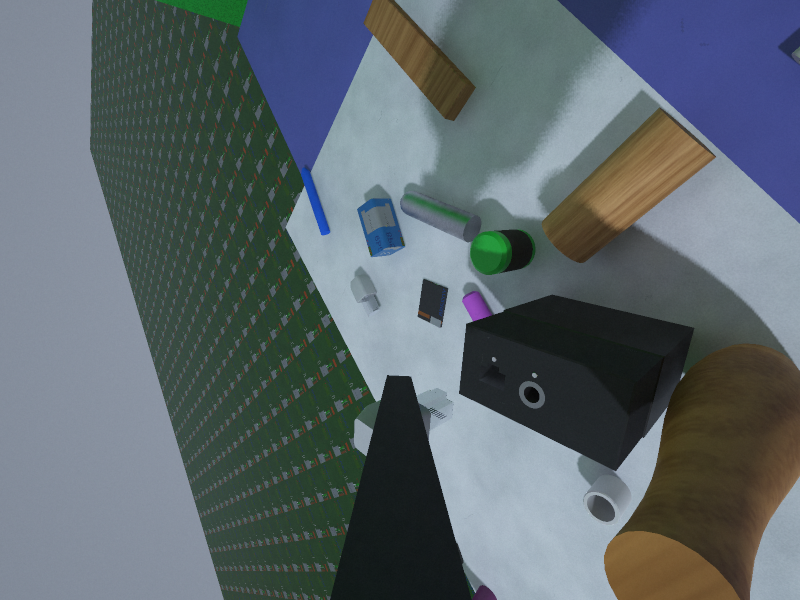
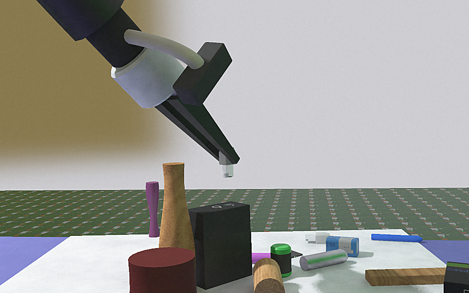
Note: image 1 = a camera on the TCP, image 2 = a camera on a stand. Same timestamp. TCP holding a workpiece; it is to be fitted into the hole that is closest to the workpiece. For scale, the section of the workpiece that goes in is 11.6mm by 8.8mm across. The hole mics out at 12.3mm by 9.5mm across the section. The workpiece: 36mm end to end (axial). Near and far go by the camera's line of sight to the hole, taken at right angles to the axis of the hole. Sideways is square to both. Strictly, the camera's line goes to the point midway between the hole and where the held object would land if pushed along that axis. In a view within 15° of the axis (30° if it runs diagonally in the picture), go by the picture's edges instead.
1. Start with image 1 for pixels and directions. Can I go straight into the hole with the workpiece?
Yes. It's lined up and straight, so slide it straight in.
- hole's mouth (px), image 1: [491, 377]
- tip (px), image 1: [440, 403]
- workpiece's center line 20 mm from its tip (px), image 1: [402, 422]
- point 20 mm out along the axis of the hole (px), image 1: [463, 392]
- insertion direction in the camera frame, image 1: [0.72, -0.16, 0.68]
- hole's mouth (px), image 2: [228, 204]
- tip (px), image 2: [228, 176]
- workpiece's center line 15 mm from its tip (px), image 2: [227, 164]
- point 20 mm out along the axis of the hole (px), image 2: [228, 188]
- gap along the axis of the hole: 34 mm
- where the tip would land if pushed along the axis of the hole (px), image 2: [228, 204]
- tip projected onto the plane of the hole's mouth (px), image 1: [491, 377]
